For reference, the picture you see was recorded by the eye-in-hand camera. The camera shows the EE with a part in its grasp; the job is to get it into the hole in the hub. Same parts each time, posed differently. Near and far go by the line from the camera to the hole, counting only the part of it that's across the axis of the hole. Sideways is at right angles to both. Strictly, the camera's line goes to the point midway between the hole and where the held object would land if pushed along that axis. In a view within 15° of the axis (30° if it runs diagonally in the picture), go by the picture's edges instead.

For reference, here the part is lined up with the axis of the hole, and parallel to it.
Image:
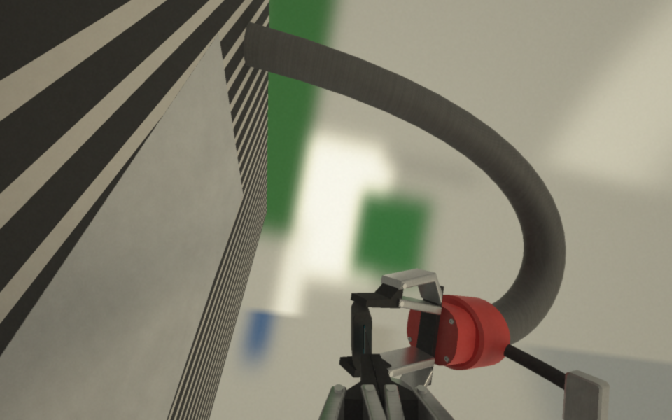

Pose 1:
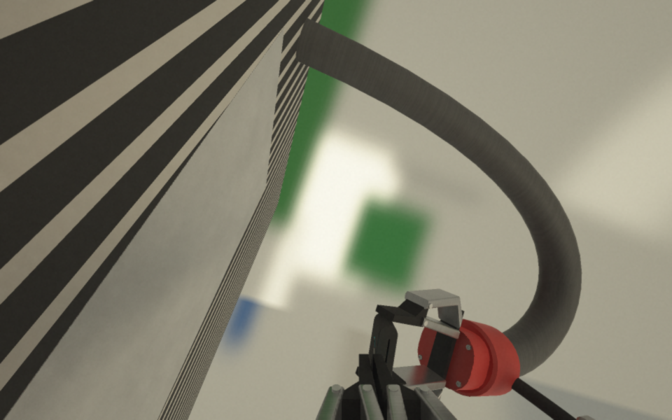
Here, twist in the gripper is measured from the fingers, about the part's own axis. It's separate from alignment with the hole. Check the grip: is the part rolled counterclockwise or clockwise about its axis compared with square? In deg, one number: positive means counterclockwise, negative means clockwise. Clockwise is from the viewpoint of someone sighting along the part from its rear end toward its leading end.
-3
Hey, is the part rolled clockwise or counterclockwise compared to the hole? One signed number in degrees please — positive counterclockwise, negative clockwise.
7
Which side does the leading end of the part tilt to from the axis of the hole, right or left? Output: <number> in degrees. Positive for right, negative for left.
5
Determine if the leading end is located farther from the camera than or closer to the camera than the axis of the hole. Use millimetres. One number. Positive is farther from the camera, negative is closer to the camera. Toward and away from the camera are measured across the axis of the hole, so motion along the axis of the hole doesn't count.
-5.4
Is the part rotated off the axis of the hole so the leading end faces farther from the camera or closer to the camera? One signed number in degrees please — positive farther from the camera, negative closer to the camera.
16
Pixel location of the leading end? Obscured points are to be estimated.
[374, 353]

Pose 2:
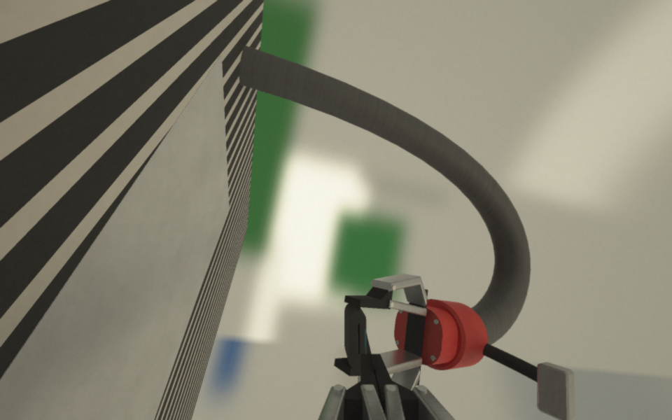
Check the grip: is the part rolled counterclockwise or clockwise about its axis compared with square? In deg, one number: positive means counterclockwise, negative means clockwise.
0
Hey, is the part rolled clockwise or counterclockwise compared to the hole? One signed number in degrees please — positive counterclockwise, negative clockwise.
0
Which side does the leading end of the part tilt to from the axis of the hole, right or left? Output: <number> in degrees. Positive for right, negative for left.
6
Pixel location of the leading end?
[365, 344]

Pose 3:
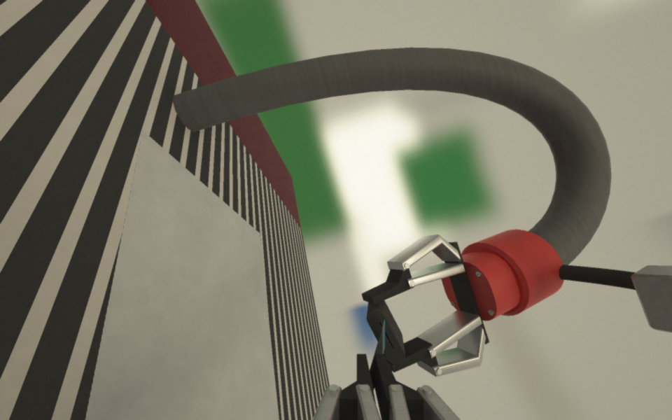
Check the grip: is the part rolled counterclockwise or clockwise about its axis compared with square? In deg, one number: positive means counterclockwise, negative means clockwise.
2
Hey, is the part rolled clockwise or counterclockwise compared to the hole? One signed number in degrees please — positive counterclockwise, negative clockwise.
-28
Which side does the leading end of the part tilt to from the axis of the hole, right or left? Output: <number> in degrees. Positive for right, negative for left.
11
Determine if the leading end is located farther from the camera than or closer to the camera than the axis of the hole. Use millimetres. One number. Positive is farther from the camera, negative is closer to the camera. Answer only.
-3.2
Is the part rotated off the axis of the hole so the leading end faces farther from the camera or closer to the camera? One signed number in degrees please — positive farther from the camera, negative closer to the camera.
-6
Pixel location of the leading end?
[384, 333]

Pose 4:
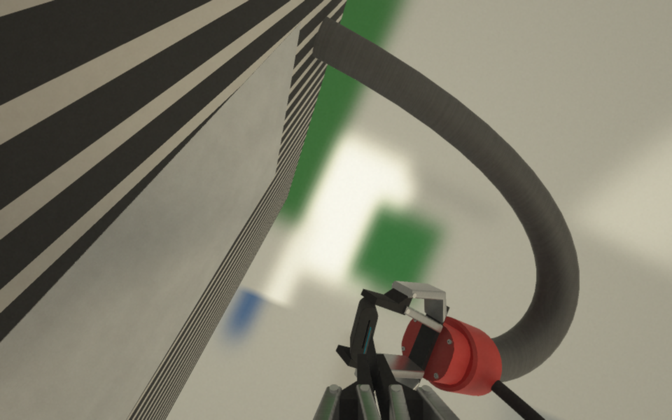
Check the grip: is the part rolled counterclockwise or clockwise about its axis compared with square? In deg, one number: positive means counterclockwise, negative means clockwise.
-14
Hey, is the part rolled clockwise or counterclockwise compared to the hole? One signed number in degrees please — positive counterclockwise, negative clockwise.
0
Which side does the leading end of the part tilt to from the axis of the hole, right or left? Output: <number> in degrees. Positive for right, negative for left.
0
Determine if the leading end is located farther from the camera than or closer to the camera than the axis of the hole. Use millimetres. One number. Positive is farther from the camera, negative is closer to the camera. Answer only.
0.2
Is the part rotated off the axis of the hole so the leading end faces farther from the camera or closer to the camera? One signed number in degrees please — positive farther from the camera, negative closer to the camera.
0
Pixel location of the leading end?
[366, 341]
